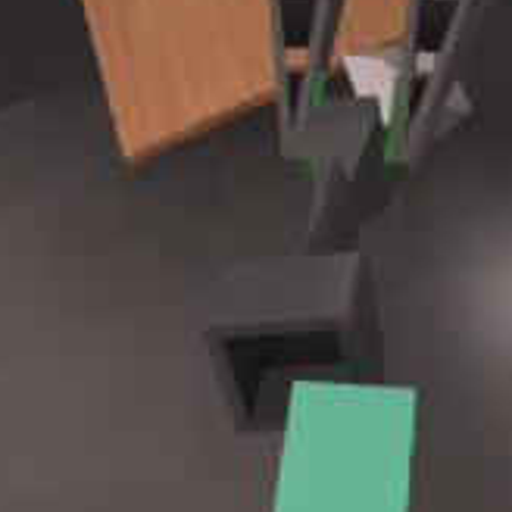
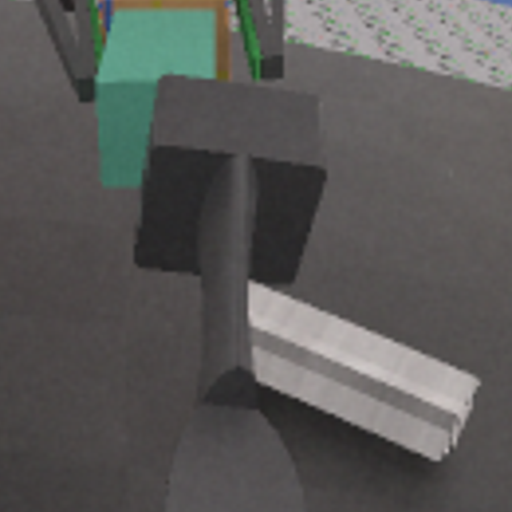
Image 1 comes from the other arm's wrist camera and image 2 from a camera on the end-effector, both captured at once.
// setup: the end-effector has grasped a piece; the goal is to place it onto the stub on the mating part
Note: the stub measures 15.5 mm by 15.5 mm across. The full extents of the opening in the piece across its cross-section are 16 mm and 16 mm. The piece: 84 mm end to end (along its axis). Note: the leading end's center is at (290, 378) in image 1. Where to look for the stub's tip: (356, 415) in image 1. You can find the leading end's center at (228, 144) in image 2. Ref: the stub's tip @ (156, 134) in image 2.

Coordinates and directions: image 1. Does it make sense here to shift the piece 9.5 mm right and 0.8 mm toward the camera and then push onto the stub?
Not yet. Tilt the piece's back end 3 degrees left and 16 degrees toward the camera, pivoting on its leading end. Turn it 10 degrees counterclockwise, as seen from its back end. Then make that move, and push it straight on.
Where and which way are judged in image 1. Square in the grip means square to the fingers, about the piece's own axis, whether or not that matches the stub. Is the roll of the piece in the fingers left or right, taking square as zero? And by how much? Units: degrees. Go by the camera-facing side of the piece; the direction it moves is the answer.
left, 10 degrees
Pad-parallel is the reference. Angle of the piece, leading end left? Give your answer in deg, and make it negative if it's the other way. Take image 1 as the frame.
1
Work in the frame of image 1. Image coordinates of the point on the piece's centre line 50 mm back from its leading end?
(339, 194)
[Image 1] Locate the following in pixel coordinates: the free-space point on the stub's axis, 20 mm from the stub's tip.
(370, 296)
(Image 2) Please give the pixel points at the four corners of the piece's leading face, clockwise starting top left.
(159, 70), (324, 94), (289, 212), (139, 192)
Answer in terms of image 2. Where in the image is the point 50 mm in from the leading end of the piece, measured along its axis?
(222, 455)
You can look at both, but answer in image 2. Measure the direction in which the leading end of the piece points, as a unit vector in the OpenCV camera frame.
[0.02, -0.86, 0.52]
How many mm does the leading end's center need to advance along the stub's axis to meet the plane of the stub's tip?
4.8 mm
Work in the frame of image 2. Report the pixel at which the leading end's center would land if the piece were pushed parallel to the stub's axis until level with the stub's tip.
(227, 130)
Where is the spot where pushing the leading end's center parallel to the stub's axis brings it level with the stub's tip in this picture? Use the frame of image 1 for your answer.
(285, 408)
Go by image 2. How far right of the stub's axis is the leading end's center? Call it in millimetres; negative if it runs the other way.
9.4
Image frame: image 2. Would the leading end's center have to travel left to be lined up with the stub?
yes
